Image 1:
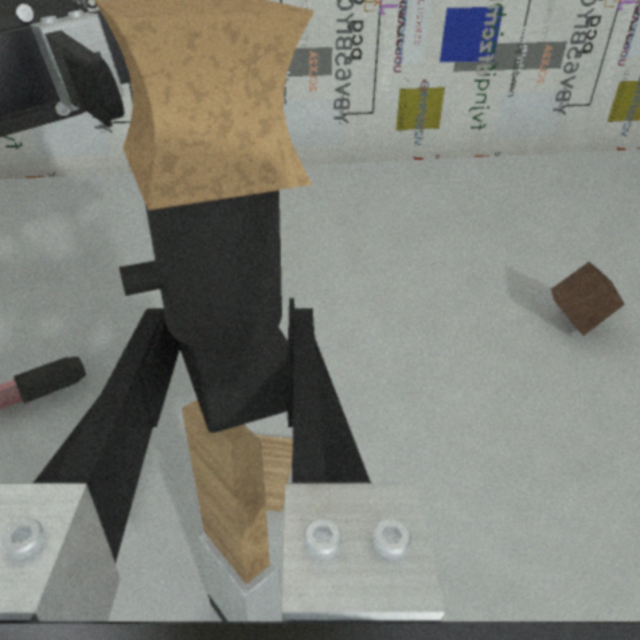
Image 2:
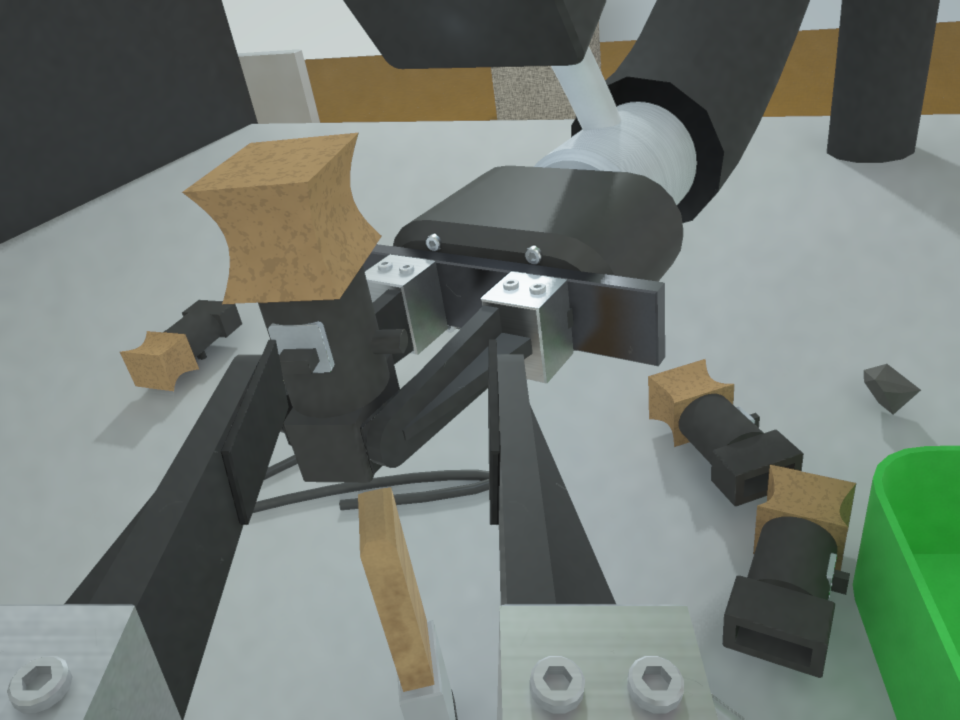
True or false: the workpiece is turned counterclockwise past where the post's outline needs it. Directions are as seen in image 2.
False
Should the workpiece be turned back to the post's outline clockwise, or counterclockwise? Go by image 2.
counterclockwise
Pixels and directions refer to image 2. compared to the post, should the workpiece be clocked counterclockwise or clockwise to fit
counterclockwise
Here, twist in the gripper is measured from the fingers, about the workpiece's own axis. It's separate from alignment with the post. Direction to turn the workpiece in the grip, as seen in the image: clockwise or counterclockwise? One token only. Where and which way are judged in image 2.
clockwise
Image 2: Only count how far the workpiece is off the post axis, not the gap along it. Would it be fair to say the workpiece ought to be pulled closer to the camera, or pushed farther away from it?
pulled
